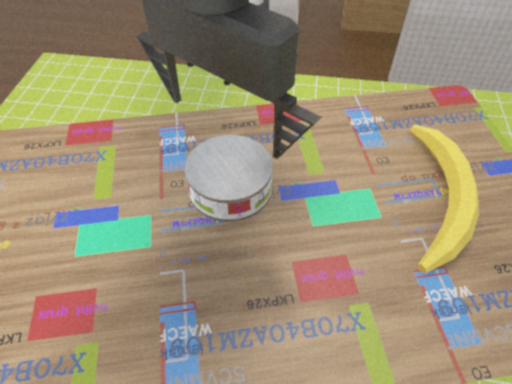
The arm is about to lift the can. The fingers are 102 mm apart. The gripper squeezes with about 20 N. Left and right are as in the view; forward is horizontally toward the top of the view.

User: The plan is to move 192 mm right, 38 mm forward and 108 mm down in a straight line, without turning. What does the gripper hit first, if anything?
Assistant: The banana
